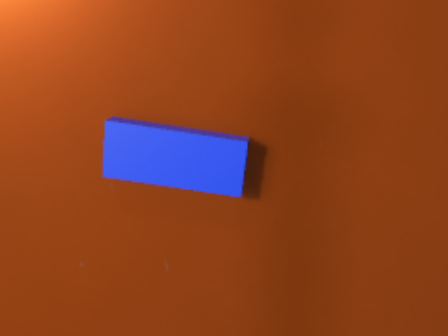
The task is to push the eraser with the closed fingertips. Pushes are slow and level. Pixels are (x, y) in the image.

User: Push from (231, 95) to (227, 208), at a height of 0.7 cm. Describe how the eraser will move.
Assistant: It slides, and turns clockwise by about 55° (seen from above).
